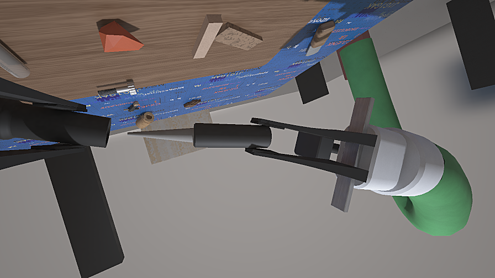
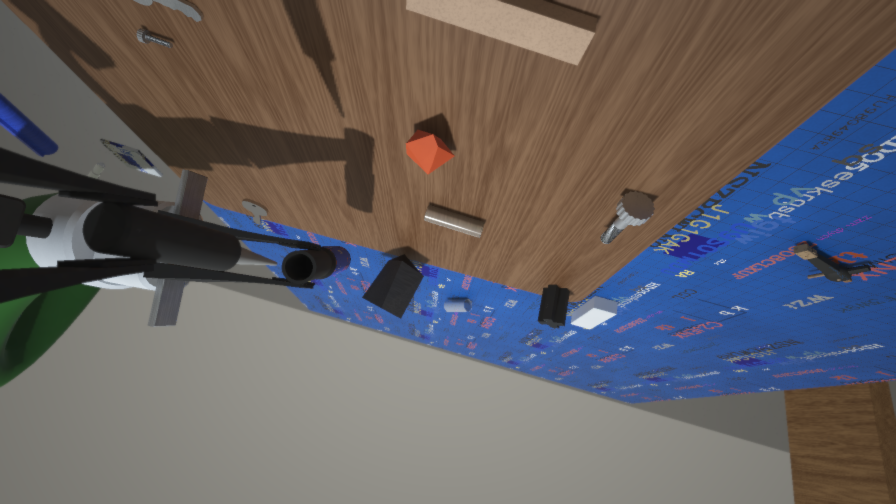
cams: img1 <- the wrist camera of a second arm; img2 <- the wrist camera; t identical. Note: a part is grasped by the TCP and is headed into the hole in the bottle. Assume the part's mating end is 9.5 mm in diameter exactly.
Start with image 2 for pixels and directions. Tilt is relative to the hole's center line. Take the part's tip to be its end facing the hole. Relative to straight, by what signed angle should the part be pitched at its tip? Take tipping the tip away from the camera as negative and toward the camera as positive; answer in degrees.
-10°

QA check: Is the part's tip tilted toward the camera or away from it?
The tip is tilted 10° toward the camera.

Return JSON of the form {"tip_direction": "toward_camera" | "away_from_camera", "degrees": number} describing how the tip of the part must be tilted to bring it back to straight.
{"tip_direction": "away_from_camera", "degrees": 10}

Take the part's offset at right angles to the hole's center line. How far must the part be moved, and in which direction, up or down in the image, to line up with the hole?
4 mm down

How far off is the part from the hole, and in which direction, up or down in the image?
4 mm up

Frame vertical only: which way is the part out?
Toward the top

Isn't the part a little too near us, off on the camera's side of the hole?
No

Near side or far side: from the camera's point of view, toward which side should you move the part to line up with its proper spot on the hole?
Near side

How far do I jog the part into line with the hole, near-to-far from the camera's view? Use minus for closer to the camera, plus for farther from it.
-8 mm

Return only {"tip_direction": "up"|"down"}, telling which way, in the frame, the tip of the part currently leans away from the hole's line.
{"tip_direction": "down"}
